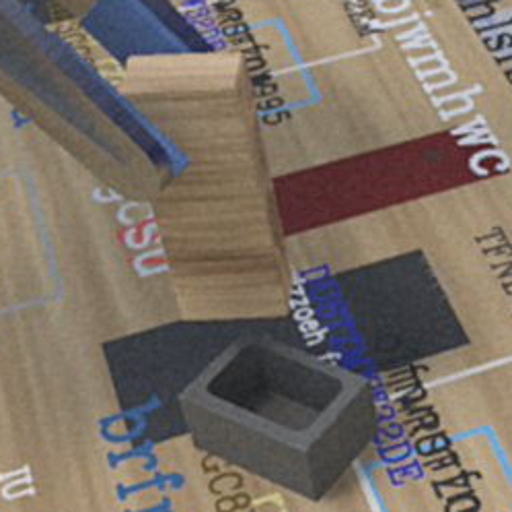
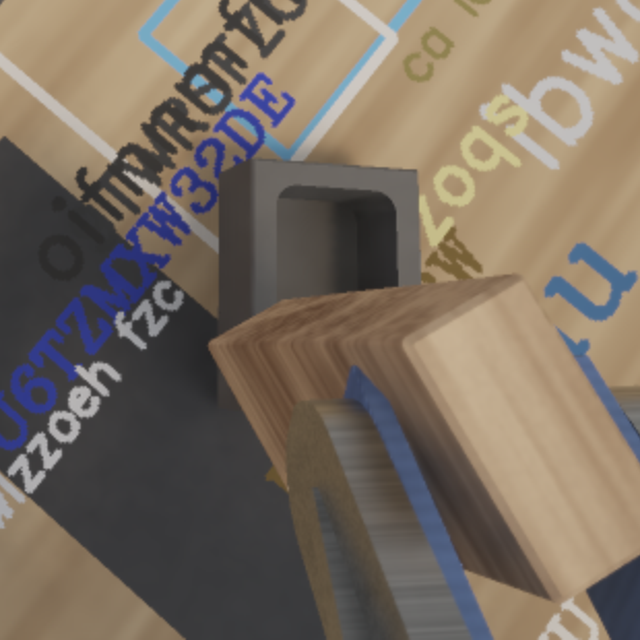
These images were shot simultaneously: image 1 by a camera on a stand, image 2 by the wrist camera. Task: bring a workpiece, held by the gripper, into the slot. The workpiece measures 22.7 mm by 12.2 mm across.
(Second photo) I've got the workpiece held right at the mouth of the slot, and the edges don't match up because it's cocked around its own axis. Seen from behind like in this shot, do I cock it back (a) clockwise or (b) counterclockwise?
a
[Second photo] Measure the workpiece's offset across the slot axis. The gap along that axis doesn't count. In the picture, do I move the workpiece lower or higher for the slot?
Move it higher in the picture.
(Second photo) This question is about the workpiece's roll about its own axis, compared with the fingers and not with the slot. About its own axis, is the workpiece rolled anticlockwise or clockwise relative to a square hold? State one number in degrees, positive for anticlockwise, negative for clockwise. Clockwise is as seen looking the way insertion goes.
25
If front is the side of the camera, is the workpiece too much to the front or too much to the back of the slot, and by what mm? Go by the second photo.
Too much to the front, 11.0 mm.
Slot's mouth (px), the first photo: (275, 386)
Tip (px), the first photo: (239, 300)
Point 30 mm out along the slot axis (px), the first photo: (250, 286)
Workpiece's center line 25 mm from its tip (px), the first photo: (217, 214)
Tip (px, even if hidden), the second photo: (291, 403)
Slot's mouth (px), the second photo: (337, 288)
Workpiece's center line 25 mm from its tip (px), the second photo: (367, 412)
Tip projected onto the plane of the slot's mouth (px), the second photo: (266, 399)
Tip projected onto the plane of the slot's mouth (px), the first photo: (247, 335)
